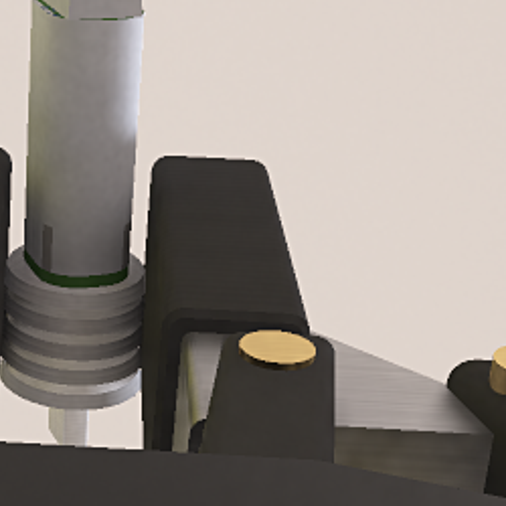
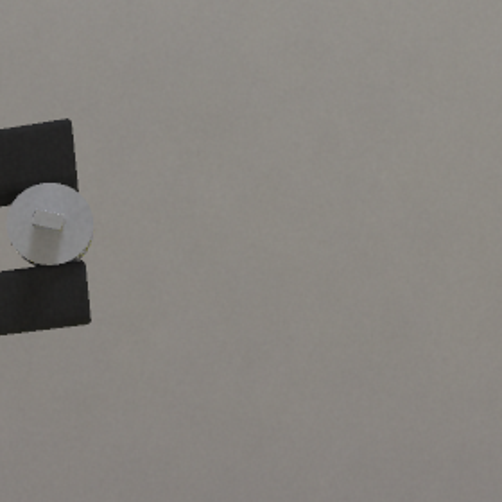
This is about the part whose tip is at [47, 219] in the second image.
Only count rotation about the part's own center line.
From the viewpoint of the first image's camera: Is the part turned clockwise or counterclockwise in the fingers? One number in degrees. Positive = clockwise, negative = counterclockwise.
-19
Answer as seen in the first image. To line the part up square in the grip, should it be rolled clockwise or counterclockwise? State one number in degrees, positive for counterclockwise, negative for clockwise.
-19
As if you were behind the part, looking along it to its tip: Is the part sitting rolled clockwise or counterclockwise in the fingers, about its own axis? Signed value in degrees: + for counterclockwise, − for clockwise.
+19
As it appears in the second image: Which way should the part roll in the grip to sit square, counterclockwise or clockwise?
Counterclockwise
